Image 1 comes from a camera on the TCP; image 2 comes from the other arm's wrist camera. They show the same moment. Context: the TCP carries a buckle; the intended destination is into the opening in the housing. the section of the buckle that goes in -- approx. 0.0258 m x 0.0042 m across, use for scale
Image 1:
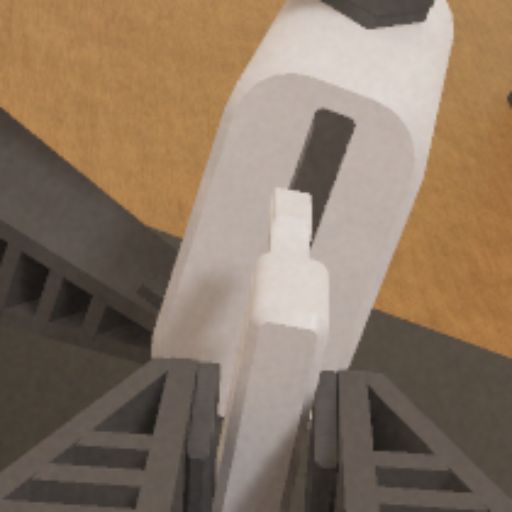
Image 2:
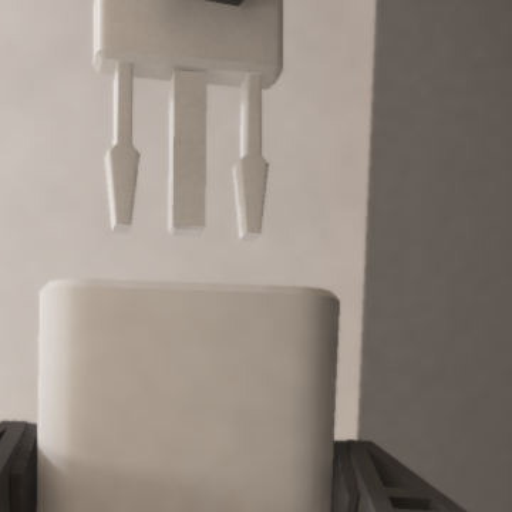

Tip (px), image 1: (273,287)
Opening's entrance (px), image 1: (299,218)
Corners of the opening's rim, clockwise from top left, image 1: (317,105), (357,120), (283,323), (245,310)
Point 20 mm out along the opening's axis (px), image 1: (275,283)
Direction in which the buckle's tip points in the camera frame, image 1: [0.04, -0.54, 0.84]
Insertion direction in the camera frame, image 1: [0.16, -0.52, 0.84]
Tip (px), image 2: (186,232)
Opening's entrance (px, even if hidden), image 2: (152,291)
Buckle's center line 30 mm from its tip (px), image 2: (188,45)
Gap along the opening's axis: 9.2 mm
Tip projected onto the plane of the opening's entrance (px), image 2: (184,292)
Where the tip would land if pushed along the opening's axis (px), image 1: (284,258)

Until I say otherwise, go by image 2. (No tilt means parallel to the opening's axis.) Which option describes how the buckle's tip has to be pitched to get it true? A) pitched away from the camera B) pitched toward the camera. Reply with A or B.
A

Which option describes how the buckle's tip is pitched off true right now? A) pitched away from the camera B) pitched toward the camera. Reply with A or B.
B

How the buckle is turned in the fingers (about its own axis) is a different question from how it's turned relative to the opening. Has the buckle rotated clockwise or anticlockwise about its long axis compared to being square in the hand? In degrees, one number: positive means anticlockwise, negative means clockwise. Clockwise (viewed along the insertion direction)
-7.0

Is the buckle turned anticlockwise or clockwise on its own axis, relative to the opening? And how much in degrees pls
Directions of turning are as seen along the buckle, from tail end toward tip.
Anticlockwise, 7.5 degrees
